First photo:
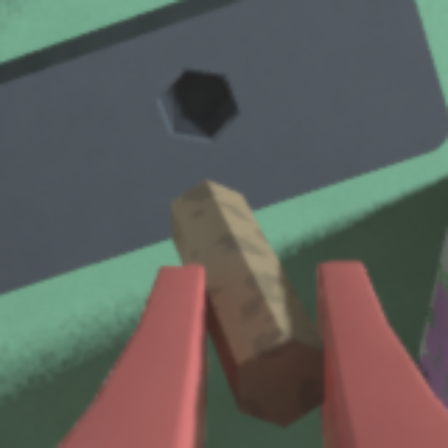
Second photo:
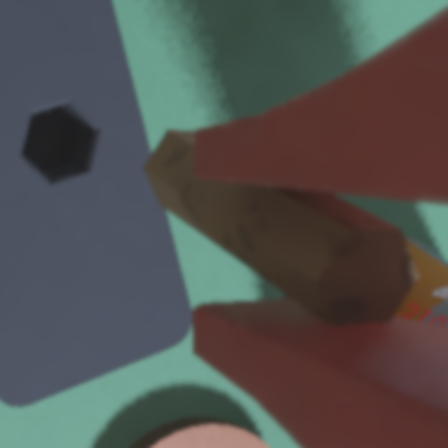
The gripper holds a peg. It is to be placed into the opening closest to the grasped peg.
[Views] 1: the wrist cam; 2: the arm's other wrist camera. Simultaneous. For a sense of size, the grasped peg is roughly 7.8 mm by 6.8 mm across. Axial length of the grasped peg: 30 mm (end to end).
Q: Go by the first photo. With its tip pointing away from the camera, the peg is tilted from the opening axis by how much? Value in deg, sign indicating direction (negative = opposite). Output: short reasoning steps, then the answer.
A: Tip at x=207, y=217
20 mm back along its center line: x=254, y=318
If it were straight, that would be at x=213, y=322
The difference has a component of 0.4 px closer to the camera
At about 11.09 px/mm, that's 0.4 / 11.09 = 0.0 mm
Its tail end leans asin(0.0 / 20) = 0° that way
=> 0
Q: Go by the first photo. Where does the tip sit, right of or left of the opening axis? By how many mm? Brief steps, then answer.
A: Tip at x=207, y=217, opening at x=198, y=106
Gap along the axis ≈ 32.8 mm
Pushed straight in, it lands at x=199, y=101
Its miss has a component of 1.9 px right
Scale that way ≈ 8.53 px/mm
Offset = 1.9 / 8.53 = 0.2 mm
=> right, 0.2 mm
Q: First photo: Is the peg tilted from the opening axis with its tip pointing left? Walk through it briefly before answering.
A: Tip at x=207, y=217
20 mm back along its center line: x=254, y=318
If it were straight, that would be at x=213, y=322
The difference has a component of 40.9 px right
At about 12.62 px/mm, that's 40.9 / 12.62 = 3.2 mm
Its tail end leans asin(3.2 / 20) = 9° that way, so its tip points left
=> yes
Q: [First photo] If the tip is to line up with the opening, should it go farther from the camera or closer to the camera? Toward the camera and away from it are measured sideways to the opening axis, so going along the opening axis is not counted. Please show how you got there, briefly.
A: The first photo: tip at x=207, y=217, opening at x=198, y=106
The second photo: tip at x=183, y=167, opening at x=60, y=141
Let g be the gap along the axis, d the offset away from the first photo's camera, and s the offset to the right in the first photo
s ≈ 0.2 mm
In the first photo it looks 10.4 mm out along the axis: 0.34 g + 0.94 d = 10.4
In the second photo it looks 11.0 mm out along the axis: 0.32 g - 0.93 d + 0.19 s = 11.0
Solving: g = 32.4 mm, d = -0.6 mm
=> farther
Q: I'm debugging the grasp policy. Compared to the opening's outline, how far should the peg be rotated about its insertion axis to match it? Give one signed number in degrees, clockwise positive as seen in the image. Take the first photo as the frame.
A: -17°
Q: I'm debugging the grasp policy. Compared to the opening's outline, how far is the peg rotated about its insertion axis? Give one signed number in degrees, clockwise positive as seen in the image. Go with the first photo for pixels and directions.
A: 17°
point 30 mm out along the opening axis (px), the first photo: x=204, y=211
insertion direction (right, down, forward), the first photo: [-0.04, -0.38, 0.92]
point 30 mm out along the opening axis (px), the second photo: x=164, y=162
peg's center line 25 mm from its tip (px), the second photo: x=330, y=256
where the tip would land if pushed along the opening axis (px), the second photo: x=65, y=143
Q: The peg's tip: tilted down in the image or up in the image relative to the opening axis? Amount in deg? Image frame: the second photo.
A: up, 9°
